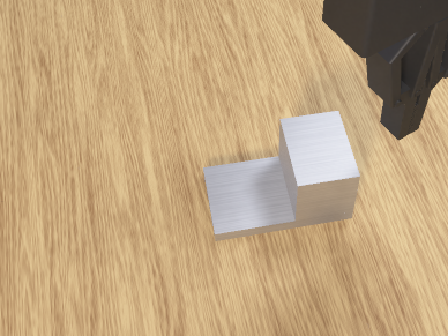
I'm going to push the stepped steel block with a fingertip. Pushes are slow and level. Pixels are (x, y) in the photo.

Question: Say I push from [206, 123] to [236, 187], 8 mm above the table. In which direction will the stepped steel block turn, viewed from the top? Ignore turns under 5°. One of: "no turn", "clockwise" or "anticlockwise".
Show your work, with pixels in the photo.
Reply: In the photo, it goes mostly down.
The center of mass is at [303, 175]. Projected to the push's height, it's at [302, 186].
The push's line passes left of the center of mass.
Pushing down, left of the center of mass, turns it counterclockwise.
Answer: anticlockwise
